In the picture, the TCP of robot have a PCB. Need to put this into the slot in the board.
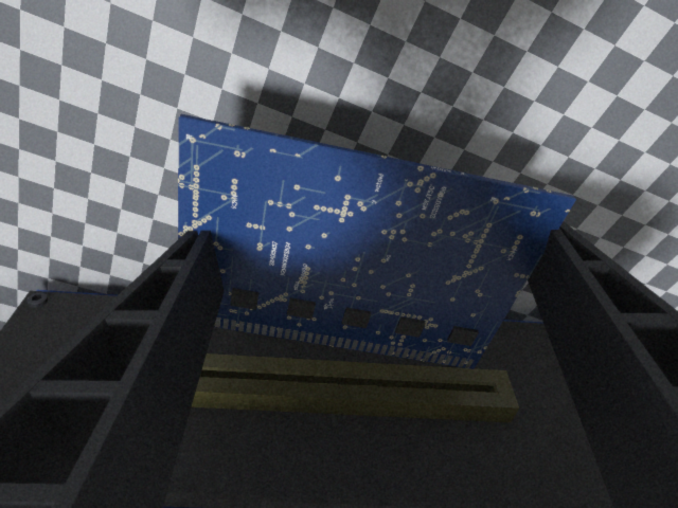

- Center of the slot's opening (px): [350, 379]
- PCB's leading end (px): [330, 344]
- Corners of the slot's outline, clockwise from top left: [205, 368], [489, 384], [491, 390], [203, 375]
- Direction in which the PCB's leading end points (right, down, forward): [-0.21, 0.77, 0.60]
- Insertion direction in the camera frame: [-0.10, 0.78, 0.62]
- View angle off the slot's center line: 38°

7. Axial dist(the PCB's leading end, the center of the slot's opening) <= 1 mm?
No
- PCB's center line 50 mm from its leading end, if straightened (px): [352, 180]
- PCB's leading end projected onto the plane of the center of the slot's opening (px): [327, 365]

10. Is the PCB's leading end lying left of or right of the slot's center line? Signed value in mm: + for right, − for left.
-7

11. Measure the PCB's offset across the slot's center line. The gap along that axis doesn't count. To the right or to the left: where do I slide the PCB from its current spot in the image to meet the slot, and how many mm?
To the right, 7 mm

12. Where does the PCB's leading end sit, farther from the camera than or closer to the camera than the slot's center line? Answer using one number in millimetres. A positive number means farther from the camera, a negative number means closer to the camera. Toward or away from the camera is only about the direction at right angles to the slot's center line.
4

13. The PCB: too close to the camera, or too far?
Too far

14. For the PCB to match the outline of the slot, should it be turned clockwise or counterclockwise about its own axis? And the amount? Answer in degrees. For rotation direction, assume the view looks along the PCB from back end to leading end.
Counterclockwise, 2°

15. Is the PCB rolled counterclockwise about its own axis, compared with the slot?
No

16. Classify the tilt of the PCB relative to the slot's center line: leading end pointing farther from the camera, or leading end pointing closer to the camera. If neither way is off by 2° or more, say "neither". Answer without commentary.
neither

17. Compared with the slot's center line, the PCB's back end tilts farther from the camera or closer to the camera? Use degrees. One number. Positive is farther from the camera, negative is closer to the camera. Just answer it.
1

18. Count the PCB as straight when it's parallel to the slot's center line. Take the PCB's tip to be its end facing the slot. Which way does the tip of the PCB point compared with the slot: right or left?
Left

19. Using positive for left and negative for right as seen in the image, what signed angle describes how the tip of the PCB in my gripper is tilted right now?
6°
